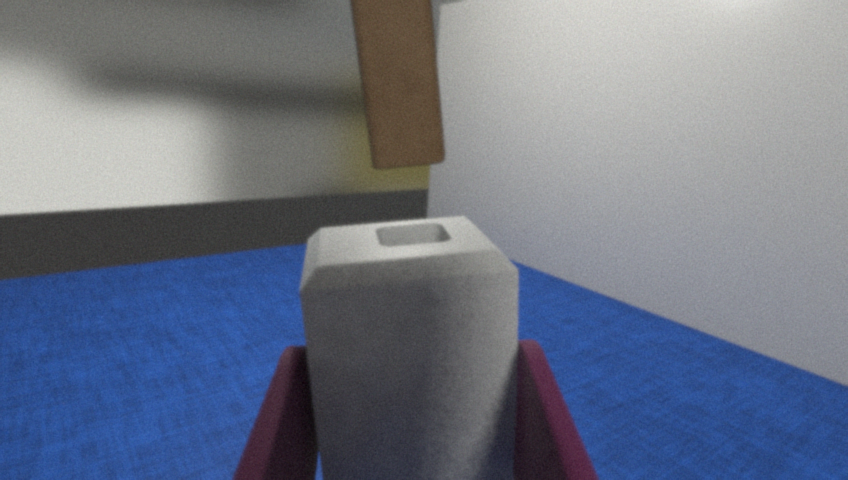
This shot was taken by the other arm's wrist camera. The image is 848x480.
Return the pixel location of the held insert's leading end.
(410, 160)

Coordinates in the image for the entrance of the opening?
(412, 234)

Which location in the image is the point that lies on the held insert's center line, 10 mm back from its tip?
(401, 80)

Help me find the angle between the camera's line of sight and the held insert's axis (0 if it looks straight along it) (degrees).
81°

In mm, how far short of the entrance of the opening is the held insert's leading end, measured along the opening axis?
10.3 mm

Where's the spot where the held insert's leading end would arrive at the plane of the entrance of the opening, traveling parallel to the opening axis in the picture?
(414, 236)

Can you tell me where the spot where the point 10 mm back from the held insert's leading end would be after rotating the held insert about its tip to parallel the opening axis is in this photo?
(406, 80)

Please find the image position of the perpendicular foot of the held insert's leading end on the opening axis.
(408, 159)

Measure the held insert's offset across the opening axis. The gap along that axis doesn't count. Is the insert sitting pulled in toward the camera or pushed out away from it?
Pulled in toward the camera, 1.4 mm.

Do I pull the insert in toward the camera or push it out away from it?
Push it out away from the camera, 1.4 mm.

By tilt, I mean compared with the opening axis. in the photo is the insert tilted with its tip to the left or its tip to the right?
right

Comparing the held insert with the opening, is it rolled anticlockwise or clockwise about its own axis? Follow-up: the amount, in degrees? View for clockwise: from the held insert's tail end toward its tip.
clockwise, 12°

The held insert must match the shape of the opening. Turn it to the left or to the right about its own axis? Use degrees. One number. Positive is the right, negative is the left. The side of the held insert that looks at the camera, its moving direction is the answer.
12

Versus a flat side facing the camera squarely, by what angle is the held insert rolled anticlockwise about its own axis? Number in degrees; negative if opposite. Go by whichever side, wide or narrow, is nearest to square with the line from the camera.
-5
